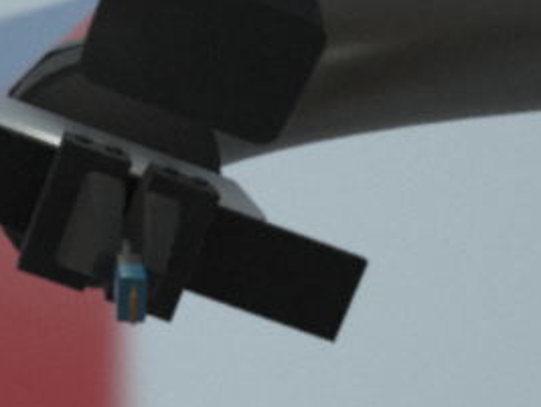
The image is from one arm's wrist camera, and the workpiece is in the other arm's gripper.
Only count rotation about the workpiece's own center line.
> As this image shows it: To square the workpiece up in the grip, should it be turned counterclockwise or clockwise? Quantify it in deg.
18.0 degrees clockwise
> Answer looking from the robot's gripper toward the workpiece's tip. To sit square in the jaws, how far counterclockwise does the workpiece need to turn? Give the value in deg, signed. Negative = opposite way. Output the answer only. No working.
18.0
